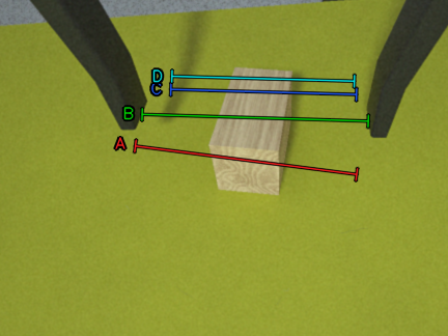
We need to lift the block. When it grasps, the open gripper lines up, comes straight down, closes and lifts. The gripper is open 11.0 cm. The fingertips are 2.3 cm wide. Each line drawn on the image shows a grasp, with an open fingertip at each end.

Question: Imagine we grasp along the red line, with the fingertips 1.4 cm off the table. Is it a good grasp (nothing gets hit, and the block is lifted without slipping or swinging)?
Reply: Yes
